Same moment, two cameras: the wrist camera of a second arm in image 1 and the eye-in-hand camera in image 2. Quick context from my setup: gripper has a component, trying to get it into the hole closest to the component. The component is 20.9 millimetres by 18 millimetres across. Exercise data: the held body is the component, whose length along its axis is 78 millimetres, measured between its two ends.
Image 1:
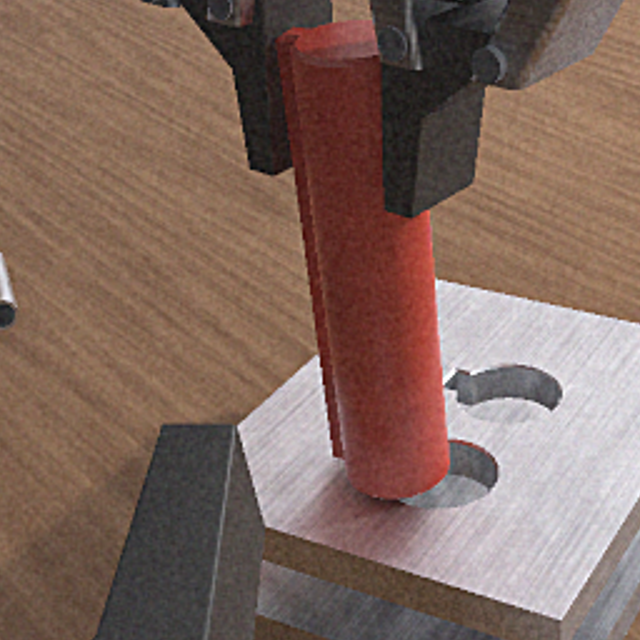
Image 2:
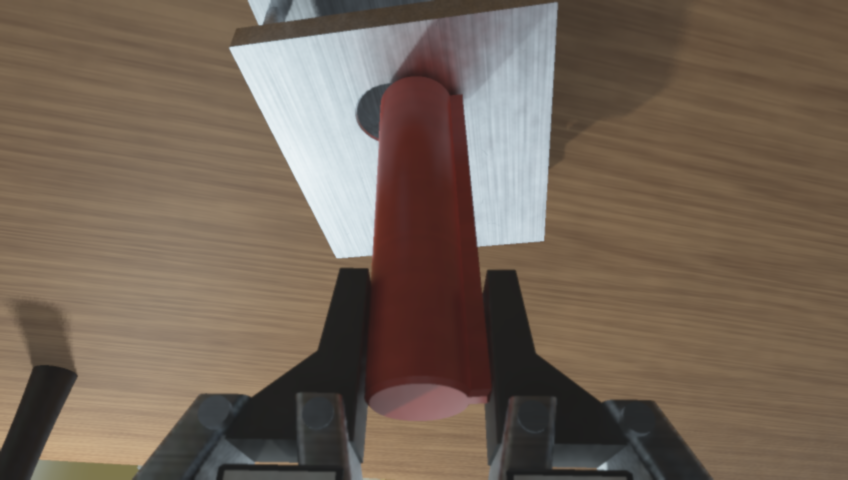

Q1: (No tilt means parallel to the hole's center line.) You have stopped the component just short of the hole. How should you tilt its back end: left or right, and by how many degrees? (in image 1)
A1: Right, 2.2°
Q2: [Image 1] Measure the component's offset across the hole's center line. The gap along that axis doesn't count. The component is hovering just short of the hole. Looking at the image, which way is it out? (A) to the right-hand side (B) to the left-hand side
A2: B
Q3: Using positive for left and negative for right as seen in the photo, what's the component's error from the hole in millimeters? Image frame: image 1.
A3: +7.2 mm
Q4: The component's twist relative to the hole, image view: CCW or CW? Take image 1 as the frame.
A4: CW
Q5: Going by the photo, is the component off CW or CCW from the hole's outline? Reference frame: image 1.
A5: It's off 1.7° CW.
